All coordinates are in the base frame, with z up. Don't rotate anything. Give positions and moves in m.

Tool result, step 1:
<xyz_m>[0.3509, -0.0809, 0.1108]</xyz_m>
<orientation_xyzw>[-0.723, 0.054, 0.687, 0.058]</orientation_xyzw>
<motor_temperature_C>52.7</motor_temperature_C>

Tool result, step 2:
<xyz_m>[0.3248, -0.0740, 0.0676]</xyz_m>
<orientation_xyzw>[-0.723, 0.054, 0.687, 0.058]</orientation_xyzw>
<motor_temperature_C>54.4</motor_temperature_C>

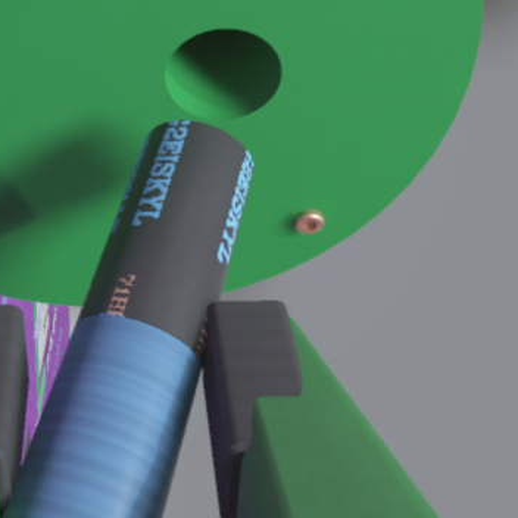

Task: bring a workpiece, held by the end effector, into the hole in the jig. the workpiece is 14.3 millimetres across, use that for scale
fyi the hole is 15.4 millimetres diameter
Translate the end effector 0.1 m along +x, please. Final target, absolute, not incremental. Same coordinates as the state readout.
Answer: [0.4248, -0.0740, 0.0676]
